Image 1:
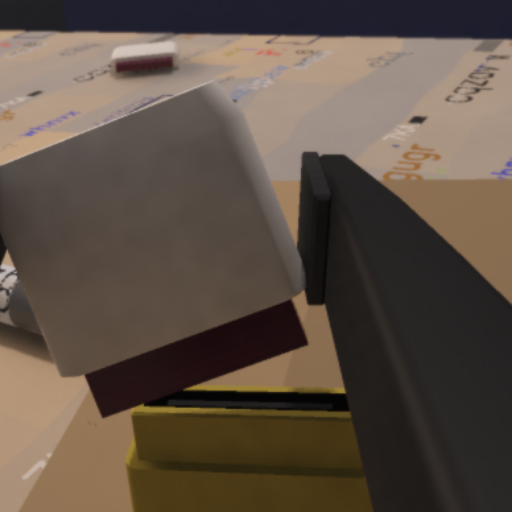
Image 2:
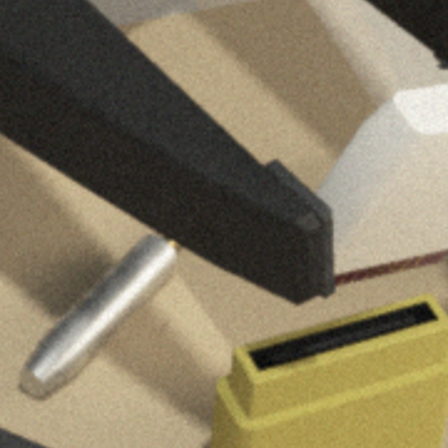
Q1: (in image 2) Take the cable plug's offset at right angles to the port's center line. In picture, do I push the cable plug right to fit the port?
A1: No
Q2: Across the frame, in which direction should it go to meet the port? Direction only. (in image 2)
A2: left
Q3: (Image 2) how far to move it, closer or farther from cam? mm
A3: closer, 7.6 mm
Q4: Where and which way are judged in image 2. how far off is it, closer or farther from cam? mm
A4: farther, 7.6 mm
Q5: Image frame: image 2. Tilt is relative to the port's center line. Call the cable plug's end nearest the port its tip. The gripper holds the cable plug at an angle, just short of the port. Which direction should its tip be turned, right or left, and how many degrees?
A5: Right, 20.7 degrees
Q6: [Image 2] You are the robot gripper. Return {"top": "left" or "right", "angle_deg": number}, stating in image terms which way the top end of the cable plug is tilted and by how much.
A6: {"top": "right", "angle_deg": 20.7}
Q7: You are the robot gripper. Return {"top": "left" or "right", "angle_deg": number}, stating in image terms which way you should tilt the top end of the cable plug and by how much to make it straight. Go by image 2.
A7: {"top": "left", "angle_deg": 20.7}
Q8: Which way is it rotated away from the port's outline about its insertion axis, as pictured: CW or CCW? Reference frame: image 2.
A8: CCW
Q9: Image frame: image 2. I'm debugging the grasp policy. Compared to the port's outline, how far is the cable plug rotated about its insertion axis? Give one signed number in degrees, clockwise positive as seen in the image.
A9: -9.6°
